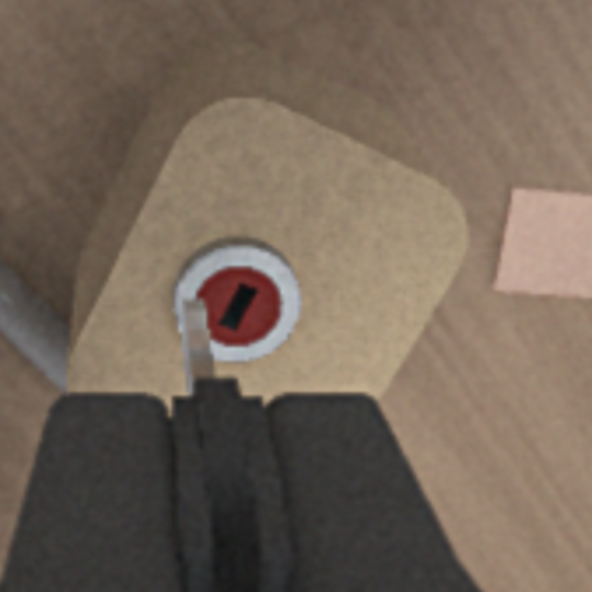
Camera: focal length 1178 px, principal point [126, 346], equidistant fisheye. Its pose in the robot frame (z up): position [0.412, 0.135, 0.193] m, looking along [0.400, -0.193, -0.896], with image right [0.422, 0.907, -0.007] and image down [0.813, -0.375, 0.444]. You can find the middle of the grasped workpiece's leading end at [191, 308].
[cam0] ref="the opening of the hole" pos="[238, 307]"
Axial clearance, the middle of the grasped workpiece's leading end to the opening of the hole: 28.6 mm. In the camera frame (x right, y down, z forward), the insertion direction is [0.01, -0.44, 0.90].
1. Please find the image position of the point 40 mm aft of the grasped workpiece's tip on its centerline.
[215, 524]

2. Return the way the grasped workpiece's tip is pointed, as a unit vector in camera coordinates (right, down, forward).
[0.00, -0.46, 0.89]

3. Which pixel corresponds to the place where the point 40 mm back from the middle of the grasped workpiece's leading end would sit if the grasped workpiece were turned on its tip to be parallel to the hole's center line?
[213, 514]

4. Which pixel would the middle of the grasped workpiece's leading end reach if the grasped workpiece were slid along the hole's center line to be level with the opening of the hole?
[182, 218]

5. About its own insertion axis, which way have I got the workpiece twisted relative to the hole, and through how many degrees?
Counterclockwise, through 25 degrees.

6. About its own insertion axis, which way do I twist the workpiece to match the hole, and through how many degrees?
Clockwise, through 25 degrees.

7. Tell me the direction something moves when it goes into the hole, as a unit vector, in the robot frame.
[0.00, 0.00, -1.00]

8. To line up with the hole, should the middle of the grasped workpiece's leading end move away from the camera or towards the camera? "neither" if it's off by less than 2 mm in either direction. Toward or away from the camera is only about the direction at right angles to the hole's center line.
away

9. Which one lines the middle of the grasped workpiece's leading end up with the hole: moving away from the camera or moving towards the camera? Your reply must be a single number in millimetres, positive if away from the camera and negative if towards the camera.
14.0

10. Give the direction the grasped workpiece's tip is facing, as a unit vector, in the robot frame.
[-0.02, 0.00, -1.00]

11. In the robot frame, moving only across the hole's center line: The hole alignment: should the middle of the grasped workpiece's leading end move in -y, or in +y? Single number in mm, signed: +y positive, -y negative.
1.8

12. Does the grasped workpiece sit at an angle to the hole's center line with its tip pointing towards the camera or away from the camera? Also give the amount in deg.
towards, 1 degree

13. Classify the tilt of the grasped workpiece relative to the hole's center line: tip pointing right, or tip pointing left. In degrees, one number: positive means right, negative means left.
0

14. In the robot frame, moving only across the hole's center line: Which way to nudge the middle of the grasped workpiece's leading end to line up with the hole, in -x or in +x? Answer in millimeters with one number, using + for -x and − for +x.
-15.0

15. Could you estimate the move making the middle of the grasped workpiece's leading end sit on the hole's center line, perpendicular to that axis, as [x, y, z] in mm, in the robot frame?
[15.0, 1.8, 0.0]
